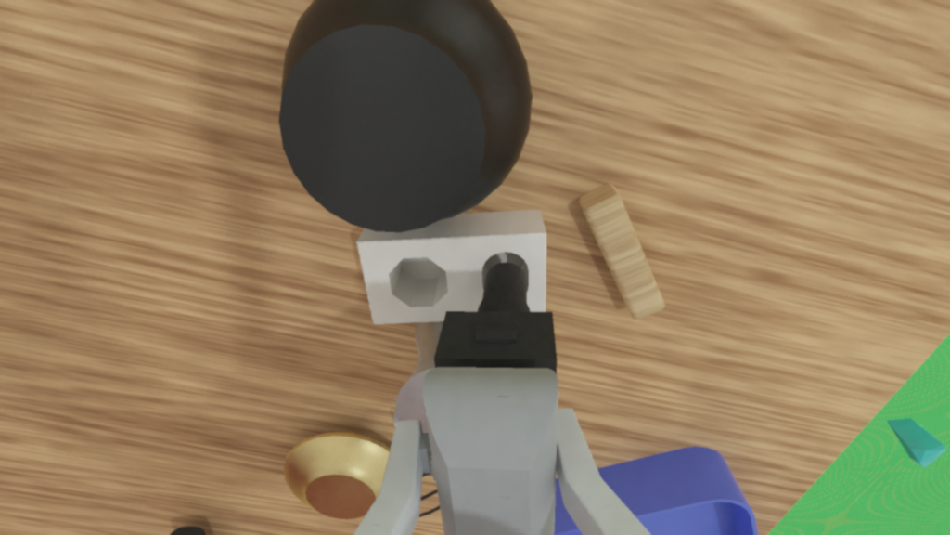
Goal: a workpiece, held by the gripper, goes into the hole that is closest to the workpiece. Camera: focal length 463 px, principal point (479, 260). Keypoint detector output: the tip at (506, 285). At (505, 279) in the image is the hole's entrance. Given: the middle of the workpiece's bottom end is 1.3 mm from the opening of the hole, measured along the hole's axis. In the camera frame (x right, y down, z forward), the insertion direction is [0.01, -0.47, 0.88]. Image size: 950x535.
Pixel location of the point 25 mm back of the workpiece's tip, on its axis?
(504, 317)

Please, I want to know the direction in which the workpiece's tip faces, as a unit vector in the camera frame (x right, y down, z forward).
[0.08, -0.47, 0.88]

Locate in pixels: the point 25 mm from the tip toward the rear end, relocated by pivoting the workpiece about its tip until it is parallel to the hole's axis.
(508, 317)

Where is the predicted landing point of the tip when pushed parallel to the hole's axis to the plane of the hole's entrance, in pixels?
(506, 284)

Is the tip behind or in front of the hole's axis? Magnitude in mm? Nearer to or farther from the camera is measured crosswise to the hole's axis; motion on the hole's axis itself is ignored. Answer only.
2.7 mm behind

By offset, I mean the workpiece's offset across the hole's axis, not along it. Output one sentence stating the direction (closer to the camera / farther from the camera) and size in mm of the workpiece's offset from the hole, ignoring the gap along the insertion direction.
The workpiece is 2.7 mm farther from the camera.

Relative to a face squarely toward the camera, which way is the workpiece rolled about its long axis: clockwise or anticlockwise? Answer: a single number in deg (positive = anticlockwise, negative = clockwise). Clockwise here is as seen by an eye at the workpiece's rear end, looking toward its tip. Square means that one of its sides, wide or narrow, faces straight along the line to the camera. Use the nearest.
5

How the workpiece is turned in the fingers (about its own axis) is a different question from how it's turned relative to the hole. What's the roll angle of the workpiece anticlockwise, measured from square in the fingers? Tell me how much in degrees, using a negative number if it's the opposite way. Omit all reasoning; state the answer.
0

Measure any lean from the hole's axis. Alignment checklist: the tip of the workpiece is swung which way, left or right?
right

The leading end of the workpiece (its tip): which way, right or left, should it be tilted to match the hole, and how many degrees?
Left, 4°

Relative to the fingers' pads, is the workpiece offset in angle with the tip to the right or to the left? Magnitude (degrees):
7° right

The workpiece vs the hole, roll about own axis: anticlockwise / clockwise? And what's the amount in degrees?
0°
